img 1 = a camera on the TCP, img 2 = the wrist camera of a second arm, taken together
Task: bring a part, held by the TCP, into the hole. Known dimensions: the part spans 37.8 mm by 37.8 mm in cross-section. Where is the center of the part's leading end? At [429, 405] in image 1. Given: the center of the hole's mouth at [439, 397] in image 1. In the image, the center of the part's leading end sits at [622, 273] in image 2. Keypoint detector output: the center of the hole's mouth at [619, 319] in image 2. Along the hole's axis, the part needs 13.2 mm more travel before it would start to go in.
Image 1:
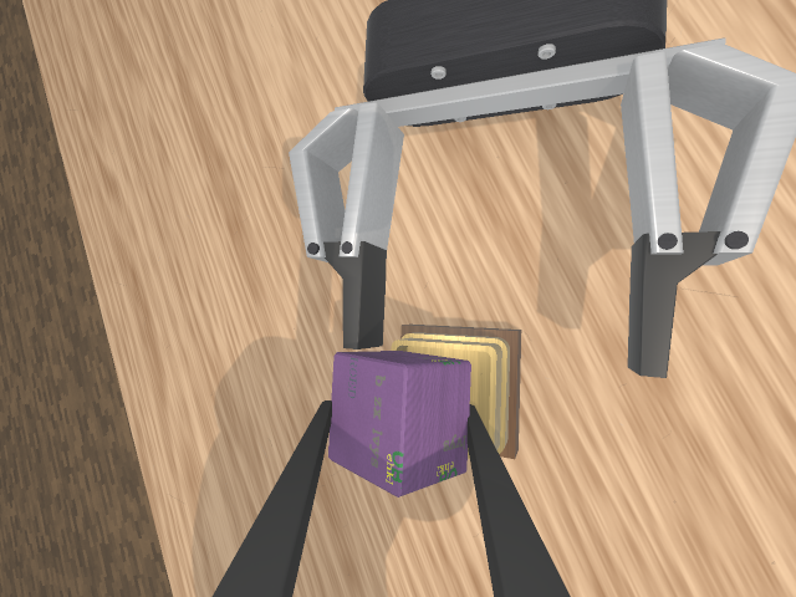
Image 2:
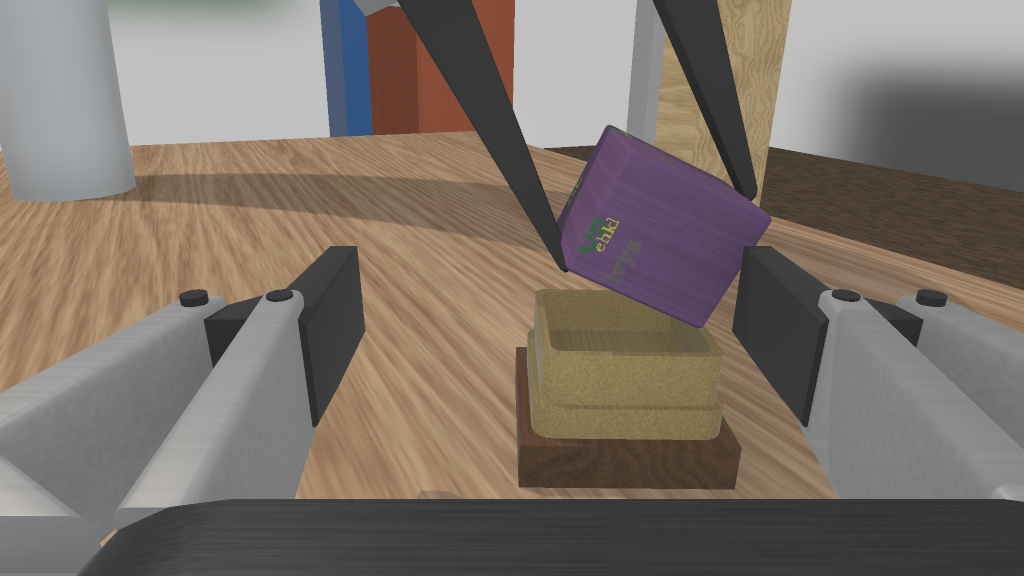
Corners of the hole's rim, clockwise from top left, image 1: [396, 344], [490, 351], [488, 456], [393, 439]
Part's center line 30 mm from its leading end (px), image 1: [365, 416]
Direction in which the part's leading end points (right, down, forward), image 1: [0.74, 0.07, 0.67]
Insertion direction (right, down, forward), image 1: [0.40, 0.03, 0.92]
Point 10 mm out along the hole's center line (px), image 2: [622, 284]
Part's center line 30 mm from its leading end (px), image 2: [681, 171]
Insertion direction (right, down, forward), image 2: [-0.02, 0.93, 0.35]
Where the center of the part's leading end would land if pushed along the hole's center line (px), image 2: [618, 318]
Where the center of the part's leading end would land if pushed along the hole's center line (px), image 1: [440, 398]
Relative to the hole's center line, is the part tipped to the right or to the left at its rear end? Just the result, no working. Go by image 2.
Right
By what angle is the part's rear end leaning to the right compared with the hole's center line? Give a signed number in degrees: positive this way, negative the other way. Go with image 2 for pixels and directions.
24
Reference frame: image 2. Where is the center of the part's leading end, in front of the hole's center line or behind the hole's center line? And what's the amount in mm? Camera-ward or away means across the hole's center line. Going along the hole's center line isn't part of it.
0 mm
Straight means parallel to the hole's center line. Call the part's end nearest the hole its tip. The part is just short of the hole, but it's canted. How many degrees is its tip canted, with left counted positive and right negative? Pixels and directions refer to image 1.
-24°
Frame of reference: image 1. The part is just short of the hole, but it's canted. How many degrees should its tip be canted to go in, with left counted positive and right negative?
+24°
